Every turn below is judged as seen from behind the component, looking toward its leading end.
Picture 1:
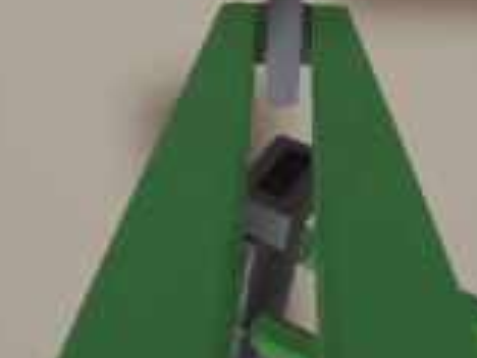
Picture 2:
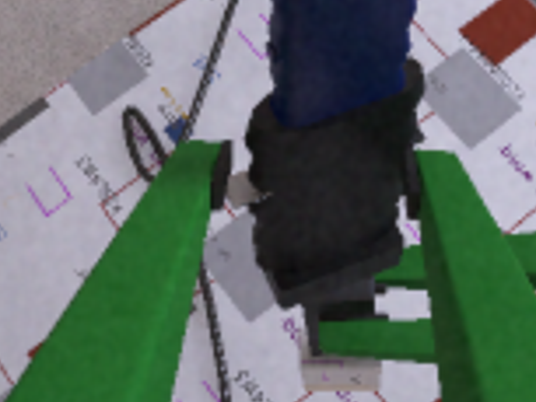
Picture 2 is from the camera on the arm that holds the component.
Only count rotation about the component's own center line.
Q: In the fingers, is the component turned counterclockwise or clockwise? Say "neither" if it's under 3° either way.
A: Counterclockwise

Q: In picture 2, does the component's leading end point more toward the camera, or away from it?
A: Away
